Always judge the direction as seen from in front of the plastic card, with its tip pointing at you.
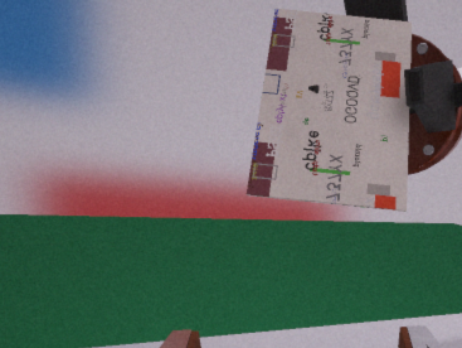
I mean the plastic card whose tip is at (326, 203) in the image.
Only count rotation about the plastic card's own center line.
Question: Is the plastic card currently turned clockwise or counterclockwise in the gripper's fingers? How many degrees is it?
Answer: clockwise, 19.9 deg

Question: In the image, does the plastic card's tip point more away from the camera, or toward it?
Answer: toward
